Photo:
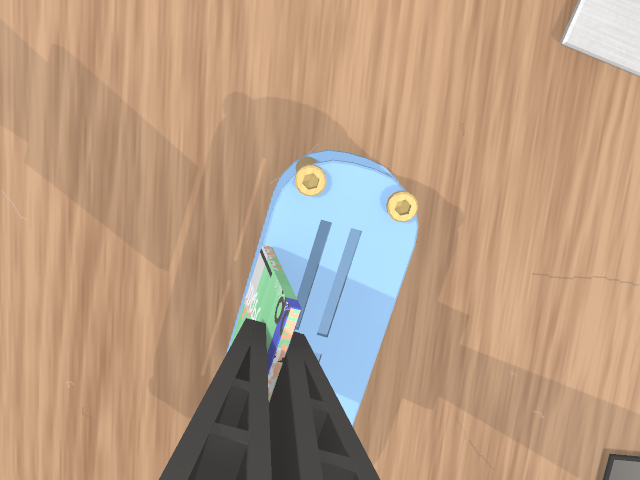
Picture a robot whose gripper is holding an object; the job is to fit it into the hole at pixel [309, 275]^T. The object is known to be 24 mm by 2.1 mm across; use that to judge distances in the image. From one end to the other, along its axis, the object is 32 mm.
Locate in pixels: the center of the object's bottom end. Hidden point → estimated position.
[249, 299]
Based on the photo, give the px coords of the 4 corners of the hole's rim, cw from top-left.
[320, 219], [332, 222], [298, 330], [287, 327]
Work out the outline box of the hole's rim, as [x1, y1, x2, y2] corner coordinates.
[287, 219, 332, 330]
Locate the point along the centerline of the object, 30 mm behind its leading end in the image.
[272, 367]
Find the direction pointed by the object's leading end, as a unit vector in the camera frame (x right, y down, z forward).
[-0.21, -0.31, 0.93]
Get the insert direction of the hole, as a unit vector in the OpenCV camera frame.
[-0.06, -0.27, 0.96]
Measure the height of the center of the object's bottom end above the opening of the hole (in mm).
2.3 mm
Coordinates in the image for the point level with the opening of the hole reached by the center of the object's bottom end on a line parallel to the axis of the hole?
[250, 295]
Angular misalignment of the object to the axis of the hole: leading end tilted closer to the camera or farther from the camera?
Closer
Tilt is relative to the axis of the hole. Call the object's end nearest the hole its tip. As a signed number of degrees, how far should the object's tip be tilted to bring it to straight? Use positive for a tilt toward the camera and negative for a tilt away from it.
-3°
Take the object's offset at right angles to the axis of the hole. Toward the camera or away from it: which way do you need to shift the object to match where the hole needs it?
Toward
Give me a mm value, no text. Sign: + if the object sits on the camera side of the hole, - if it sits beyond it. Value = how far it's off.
-3.7
